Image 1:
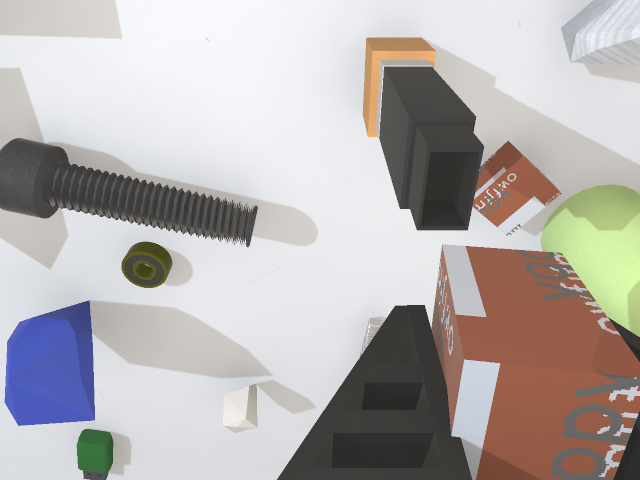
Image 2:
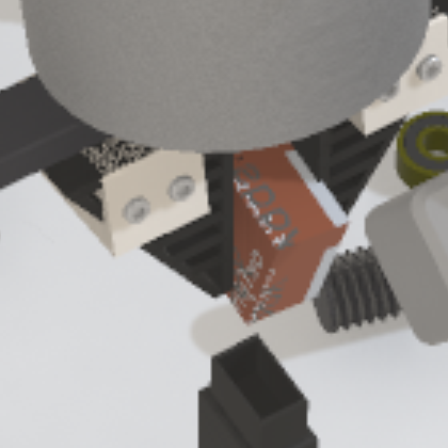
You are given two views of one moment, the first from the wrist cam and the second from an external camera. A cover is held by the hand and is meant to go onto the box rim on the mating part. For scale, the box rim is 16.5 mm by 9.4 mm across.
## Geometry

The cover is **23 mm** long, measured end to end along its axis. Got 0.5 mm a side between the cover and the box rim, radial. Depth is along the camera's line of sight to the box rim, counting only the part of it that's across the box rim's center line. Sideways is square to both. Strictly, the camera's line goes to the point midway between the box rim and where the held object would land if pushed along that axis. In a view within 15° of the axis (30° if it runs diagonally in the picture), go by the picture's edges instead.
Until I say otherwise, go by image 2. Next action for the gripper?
Tilt the cover's rear end 12° left, pivoting on its leading end. Shift the cover 2.5 mm right and 4.6 mm closer to the camera. Then slide it straight on.

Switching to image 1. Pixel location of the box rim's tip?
(448, 190)

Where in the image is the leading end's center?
(487, 319)

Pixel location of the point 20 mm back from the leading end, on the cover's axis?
(522, 440)

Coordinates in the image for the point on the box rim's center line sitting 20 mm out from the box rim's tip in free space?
(481, 254)

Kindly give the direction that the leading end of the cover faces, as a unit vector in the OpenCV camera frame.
[0.15, -0.41, 0.90]

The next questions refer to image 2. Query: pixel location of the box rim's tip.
(259, 378)

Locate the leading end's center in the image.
(248, 262)

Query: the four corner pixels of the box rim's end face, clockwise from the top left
(210, 356), (257, 333), (308, 401), (261, 425)

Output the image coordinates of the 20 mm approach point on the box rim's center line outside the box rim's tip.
(262, 311)

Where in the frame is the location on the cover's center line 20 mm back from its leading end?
(276, 194)

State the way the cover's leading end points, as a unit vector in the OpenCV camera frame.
[-0.24, 0.61, 0.76]

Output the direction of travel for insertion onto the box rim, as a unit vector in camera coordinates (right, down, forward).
[-0.04, 0.65, 0.76]

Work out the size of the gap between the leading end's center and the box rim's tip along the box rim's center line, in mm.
27.5 mm

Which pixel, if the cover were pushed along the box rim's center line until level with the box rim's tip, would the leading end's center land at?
(245, 356)

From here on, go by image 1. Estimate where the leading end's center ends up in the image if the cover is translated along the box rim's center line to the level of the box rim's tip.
(441, 216)

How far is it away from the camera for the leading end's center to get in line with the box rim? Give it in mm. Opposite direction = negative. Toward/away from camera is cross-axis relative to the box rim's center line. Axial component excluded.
-4.3
